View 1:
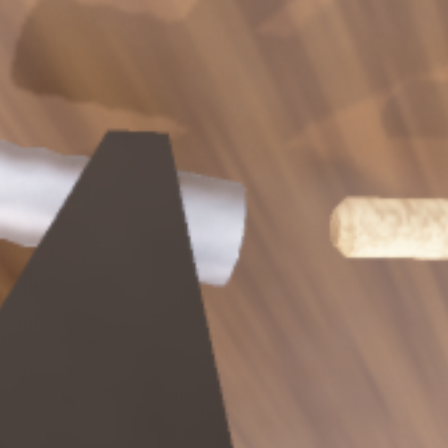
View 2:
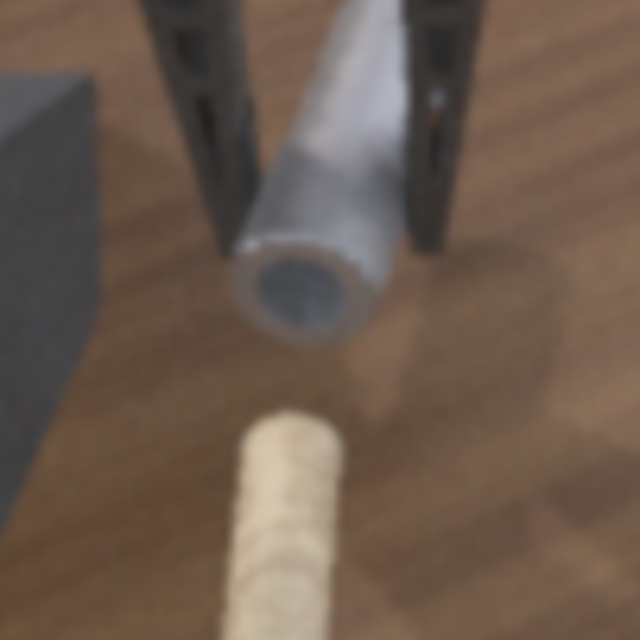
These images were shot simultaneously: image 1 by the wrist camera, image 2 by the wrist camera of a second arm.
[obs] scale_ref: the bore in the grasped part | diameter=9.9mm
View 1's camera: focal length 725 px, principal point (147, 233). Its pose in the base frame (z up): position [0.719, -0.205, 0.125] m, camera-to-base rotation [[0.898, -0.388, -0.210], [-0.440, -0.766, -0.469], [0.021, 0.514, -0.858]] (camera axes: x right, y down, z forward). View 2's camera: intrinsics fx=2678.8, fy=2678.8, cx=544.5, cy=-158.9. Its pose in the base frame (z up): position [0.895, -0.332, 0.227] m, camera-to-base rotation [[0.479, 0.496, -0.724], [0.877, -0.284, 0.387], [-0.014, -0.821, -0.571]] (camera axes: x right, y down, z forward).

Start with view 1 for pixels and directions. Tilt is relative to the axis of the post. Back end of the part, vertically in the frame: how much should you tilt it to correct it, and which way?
10°, down

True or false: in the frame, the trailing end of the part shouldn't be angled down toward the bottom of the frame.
False

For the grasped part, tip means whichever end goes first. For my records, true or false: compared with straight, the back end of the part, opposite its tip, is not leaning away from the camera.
True

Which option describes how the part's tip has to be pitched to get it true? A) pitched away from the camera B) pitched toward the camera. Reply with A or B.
B

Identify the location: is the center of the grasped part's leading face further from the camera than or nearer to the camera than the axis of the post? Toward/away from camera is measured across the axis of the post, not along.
nearer

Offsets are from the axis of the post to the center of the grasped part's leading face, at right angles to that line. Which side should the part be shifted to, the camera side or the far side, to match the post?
The far side, 2.5 mm.
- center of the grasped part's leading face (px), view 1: (231, 234)
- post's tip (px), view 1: (335, 226)
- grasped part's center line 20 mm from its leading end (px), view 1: (99, 209)
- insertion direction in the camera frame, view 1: [1.00, 0.02, 0.04]
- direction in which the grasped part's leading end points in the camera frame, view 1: [0.98, 0.18, 0.12]
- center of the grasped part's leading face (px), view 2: (302, 293)
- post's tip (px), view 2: (293, 433)
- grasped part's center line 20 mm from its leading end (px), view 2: (348, 166)
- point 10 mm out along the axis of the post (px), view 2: (300, 359)
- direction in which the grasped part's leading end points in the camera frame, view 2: [-0.17, 0.55, -0.82]
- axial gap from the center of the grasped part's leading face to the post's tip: 16.3 mm
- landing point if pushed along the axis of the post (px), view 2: (291, 412)
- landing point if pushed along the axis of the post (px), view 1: (339, 236)

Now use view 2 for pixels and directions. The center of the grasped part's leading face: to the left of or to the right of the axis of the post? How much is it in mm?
0.4 mm left
